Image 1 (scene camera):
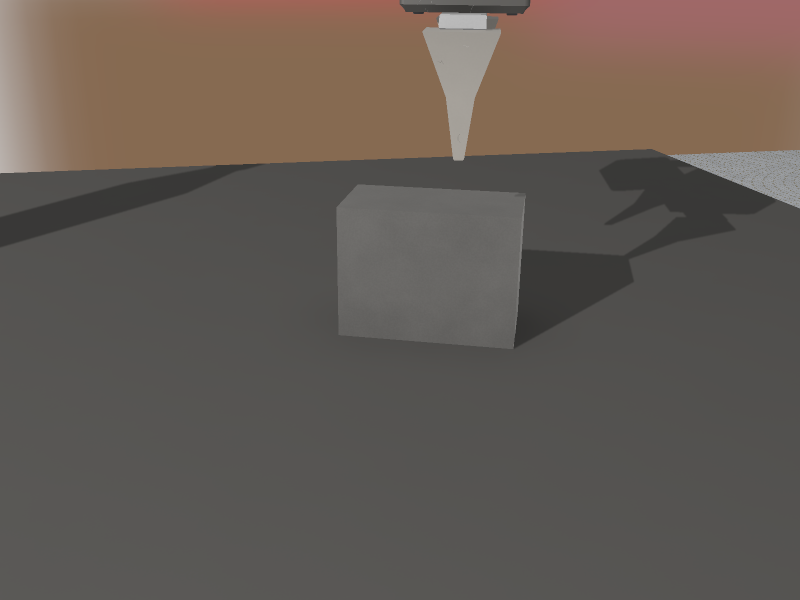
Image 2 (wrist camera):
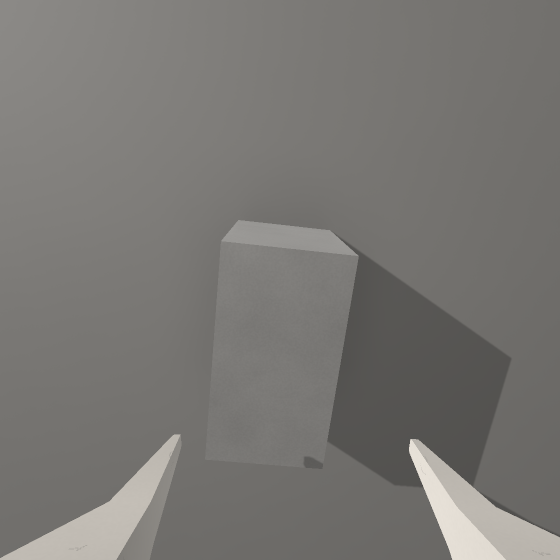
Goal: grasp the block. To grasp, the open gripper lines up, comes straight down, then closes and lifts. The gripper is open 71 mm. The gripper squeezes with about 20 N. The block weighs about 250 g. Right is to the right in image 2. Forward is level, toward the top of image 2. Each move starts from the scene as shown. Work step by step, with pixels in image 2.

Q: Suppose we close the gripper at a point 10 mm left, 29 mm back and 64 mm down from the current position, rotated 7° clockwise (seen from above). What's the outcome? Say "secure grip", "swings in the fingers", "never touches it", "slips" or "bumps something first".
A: Open fingertips: (196, 395) and (338, 414)
Their height above the table: 30 mm
Way in: clear.
The fingers overlap it by 37 mm from their tips.
Width at the pads: 47 mm
Once gripped, the pads press on it head-on.
Weight: about 250 g
Center of mass: (275, 330), 43 mm horizontally from the middle of where it's gripped
The pads can hold that.
Answer: secure grip

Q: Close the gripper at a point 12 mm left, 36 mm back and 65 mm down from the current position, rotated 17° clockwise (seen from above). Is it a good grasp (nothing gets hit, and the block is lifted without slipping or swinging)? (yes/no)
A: Open fingertips: (195, 396) and (329, 434)
Their height above the table: 28 mm
Way in: clear.
The fingers overlap it by 38 mm from their tips.
They meet a corner or a slope.
That's too steep for friction to hold.
Answer: no
